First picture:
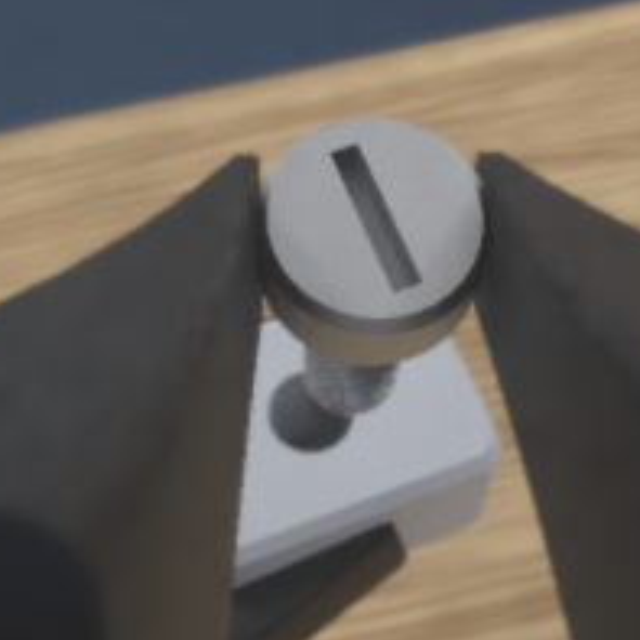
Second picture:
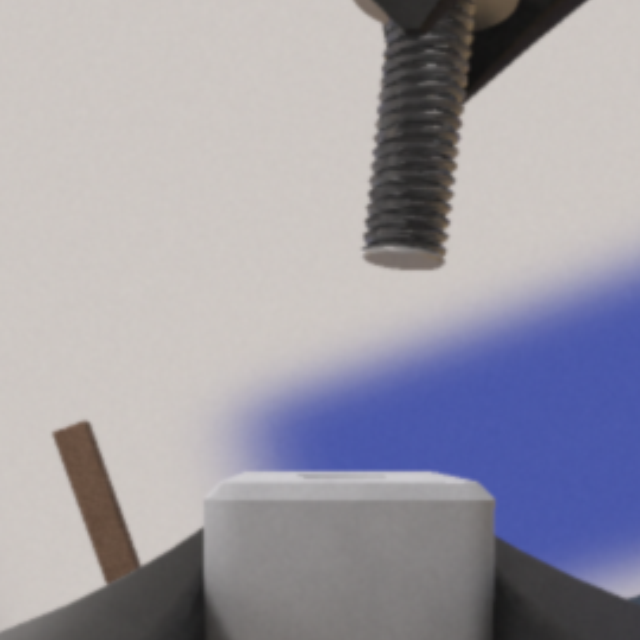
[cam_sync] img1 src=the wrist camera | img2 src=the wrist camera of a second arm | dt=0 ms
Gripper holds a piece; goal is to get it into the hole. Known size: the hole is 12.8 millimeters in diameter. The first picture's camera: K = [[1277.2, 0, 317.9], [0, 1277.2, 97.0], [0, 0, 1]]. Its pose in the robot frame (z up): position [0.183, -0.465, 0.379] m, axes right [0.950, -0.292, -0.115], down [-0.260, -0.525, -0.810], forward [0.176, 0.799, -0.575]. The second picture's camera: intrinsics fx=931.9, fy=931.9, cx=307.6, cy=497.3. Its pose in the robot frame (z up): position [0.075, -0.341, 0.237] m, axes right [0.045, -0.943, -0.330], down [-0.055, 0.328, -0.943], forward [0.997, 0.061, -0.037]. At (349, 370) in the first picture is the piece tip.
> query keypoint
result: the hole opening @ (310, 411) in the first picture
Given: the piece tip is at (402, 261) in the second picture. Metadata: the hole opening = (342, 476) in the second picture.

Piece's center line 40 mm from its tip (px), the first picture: (371, 239)
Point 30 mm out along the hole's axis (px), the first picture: (306, 319)
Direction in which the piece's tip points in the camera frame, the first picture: [-0.03, 0.51, 0.86]
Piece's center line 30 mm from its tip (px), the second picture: (428, 40)
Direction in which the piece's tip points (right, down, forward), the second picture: [-0.11, 0.99, 0.05]
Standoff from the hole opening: 29.5 mm
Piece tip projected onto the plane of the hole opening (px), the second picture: (401, 475)
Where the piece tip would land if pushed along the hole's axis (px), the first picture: (348, 456)

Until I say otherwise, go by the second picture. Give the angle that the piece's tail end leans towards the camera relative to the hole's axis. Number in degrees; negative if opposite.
-1

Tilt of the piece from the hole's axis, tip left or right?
Left

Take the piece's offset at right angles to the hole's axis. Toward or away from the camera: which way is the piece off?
Away from the camera

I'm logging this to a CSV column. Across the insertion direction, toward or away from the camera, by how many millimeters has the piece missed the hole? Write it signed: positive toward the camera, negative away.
-3.1
